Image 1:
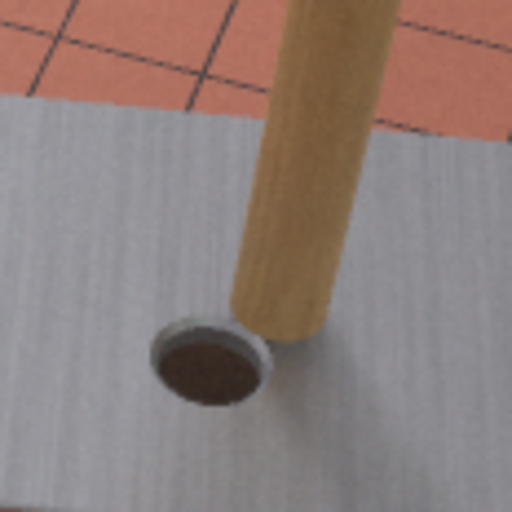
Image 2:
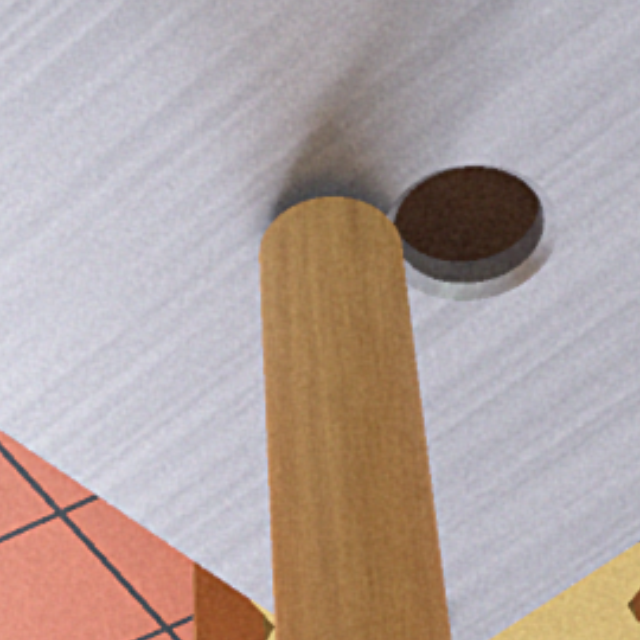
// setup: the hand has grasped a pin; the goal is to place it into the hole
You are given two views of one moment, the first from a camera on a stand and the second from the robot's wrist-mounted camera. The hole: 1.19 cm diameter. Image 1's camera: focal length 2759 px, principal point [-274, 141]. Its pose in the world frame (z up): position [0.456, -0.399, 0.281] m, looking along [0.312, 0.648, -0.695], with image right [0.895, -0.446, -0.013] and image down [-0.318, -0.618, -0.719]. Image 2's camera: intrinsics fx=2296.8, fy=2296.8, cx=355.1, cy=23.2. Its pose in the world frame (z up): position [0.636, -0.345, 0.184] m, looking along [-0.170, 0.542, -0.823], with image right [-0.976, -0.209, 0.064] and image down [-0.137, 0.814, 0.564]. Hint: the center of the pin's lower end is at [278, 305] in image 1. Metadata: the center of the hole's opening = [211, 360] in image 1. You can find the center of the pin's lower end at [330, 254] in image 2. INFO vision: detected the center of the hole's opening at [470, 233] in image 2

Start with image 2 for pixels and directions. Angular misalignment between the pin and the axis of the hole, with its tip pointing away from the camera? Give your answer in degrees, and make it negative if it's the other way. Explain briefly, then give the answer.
If it were straight, the pin would be seen about 40° from end-on
It's seen about 39° from end-on
Its tail end leans 40 - 39 = 1° nearer to the camera, so its tip points further from the camera
=> 1
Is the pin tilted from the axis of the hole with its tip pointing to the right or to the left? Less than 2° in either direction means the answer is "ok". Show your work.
Tip at [330, 254]
30 mm back along its center line: [354, 538]
If it were straight, that would be at [355, 546]
The difference has a component of 0.1 px to the right
At about 15.07 px/mm, that's 0.1 / 15.07 = 0.0 mm
Its tail end leans asin(0.0 / 30) = 0° that way
=> ok
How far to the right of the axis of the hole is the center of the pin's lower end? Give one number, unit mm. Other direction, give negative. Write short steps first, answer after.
Tip at [330, 254], hole at [470, 233]
Gap along the axis ≈ 1.4 mm
Pushed straight in, it lands at [329, 242]
Its miss has a component of 140.8 px to the left
Scale that way ≈ 12.86 px/mm
Offset = 140.8 / 12.86 = 10.9 mm
=> -10.9
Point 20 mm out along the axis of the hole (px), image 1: [231, 237]
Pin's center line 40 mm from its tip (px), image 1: [334, 48]
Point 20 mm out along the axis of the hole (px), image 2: [500, 414]
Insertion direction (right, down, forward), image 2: [-0.06, -0.56, 0.82]
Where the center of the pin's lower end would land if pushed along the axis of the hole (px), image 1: [277, 313]
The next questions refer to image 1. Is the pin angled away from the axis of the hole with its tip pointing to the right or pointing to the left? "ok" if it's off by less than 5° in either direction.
ok
